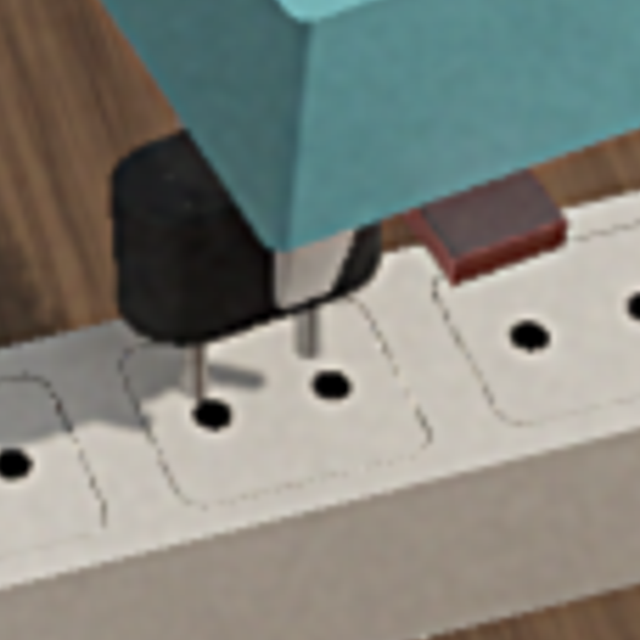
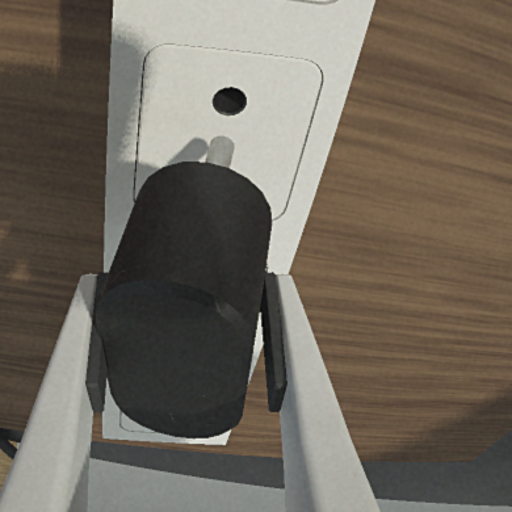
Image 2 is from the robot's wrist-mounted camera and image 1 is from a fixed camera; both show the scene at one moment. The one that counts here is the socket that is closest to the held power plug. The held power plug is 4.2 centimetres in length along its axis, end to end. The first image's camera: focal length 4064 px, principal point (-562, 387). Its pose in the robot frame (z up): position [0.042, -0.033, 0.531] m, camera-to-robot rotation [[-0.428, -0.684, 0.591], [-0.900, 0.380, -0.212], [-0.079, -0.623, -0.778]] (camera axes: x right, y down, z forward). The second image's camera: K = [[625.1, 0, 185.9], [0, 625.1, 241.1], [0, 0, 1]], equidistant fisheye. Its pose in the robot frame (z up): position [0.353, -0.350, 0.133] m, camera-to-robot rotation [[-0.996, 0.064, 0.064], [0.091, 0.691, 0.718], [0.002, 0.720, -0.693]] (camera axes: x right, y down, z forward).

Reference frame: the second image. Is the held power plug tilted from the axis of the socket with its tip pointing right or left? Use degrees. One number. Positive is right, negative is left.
11
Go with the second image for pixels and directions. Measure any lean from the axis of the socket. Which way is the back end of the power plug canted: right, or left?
It's canted left.
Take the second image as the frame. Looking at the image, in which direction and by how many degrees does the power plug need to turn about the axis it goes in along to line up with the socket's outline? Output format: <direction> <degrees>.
clockwise 6
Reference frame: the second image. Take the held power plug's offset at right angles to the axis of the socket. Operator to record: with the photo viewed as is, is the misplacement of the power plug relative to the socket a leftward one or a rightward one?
Leftward
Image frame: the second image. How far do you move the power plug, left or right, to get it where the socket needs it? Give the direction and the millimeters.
0.8 mm right
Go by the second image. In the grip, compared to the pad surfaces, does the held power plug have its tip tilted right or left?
right
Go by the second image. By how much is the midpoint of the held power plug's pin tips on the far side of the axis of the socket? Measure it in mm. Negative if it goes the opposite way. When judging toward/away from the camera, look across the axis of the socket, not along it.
3.7
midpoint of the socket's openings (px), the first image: (272, 400)
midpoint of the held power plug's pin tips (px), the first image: (252, 373)
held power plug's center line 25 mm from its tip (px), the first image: (248, 245)
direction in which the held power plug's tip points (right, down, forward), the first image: [0.16, 0.75, 0.64]
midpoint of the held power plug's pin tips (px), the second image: (220, 184)
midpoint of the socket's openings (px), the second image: (222, 142)
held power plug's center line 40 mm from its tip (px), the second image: (175, 366)
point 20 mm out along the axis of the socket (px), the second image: (227, 214)
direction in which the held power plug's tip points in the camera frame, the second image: [0.20, -0.71, 0.67]
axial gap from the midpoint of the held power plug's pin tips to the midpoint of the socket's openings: 7.9 mm
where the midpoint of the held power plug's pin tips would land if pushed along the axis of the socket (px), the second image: (219, 158)
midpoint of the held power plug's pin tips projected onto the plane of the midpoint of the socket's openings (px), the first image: (248, 405)
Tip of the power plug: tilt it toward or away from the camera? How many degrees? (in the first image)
Away, 9°
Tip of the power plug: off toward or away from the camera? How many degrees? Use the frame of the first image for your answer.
Toward, 9°
